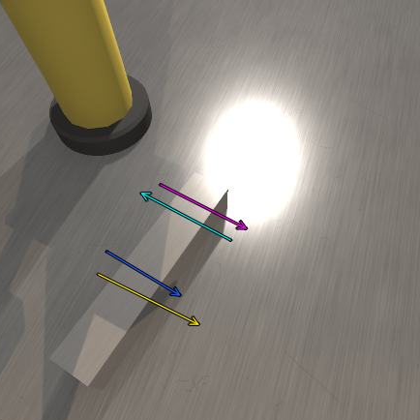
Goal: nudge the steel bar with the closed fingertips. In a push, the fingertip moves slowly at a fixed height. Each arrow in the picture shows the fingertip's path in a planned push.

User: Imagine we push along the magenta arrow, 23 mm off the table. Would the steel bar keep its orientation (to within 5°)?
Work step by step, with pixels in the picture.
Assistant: The push goes from [160, 184] to [245, 228].
In the picture, it goes mostly right.
The center of mass is at [152, 271]. Projected to the push's height, it's at [150, 266].
The push's line passes above the center of mass.
Pushing right, above the center of mass, turns it clockwise.
Answer: No
